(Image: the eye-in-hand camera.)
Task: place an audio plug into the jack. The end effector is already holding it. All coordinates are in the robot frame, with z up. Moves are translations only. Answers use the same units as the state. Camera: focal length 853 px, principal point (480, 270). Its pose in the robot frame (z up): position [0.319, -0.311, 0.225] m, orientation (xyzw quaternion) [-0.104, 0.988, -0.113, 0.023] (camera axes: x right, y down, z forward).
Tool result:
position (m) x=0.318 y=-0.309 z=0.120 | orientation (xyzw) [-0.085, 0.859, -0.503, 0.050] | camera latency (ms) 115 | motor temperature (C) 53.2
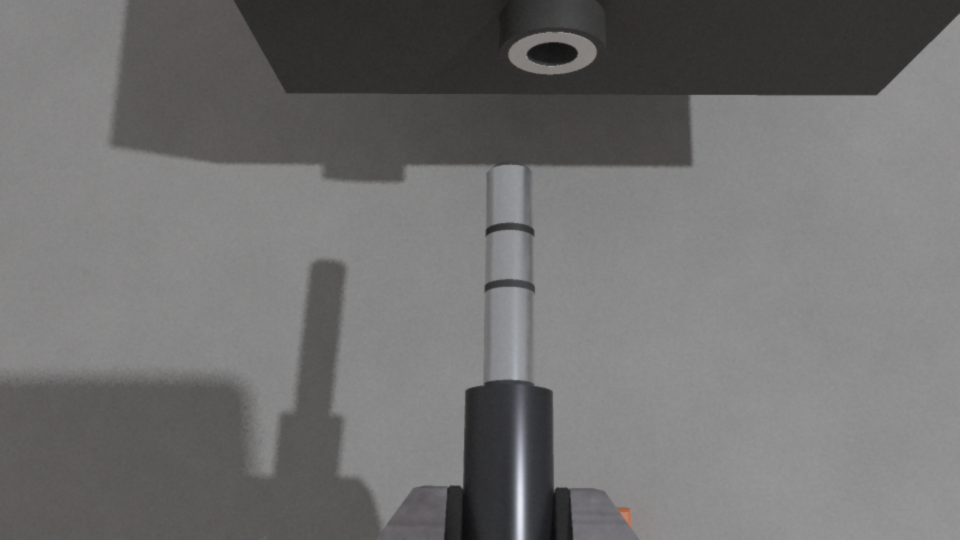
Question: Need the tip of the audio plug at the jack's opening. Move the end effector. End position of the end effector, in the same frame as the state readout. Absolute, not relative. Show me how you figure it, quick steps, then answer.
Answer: Now at x=0.318 y=-0.309 z=0.120
Move by x=-0.002 y=-0.018 z=-0.001
x: 0.318 - 0.002 = 0.316
y: -0.309 - 0.018 = -0.327
z: 0.120 - 0.001 = 0.119
Answer: x=0.316 y=-0.327 z=0.119
